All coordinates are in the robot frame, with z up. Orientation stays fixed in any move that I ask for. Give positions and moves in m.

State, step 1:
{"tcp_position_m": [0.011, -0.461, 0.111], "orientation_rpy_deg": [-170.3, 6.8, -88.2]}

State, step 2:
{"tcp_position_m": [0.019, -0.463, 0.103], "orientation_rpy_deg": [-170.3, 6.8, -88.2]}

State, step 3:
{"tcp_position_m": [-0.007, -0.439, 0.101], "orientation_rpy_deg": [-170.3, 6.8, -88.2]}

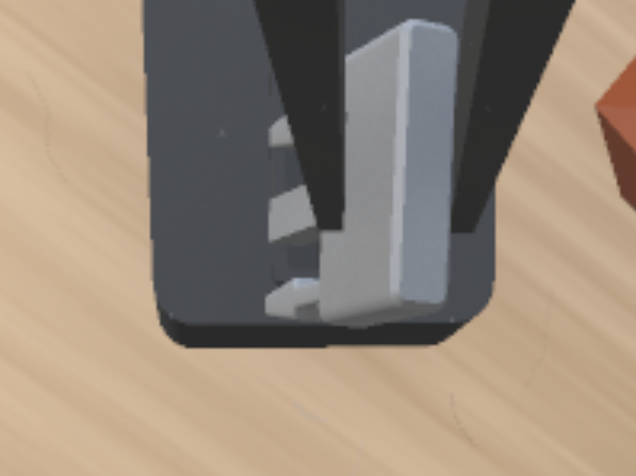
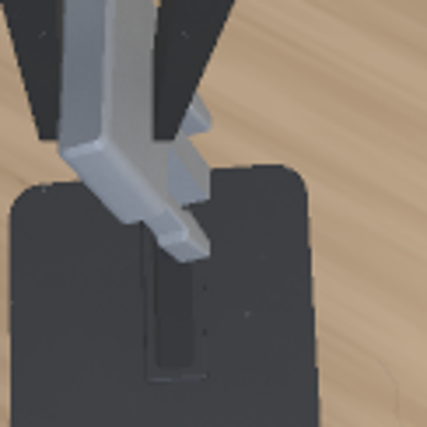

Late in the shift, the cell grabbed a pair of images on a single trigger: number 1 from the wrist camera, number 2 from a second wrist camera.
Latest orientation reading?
[-170.3, 6.8, -88.2]

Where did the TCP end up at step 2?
[0.019, -0.463, 0.103]

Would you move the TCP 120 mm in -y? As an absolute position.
[-0.007, -0.559, 0.101]
